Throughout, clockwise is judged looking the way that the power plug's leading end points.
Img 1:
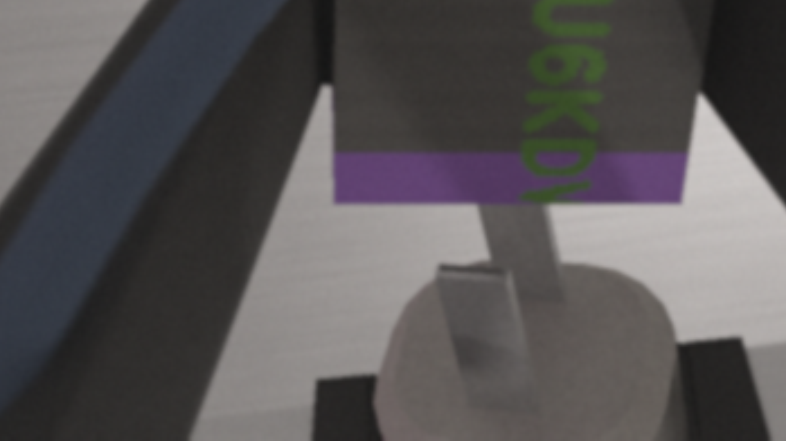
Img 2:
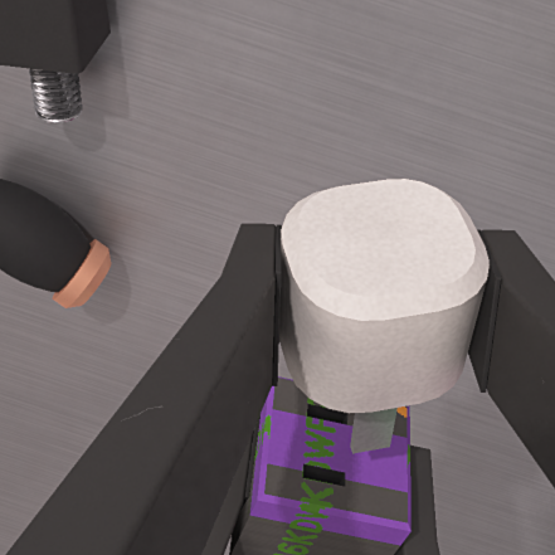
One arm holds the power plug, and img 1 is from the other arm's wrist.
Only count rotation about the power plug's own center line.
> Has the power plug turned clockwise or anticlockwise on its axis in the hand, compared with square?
anticlockwise
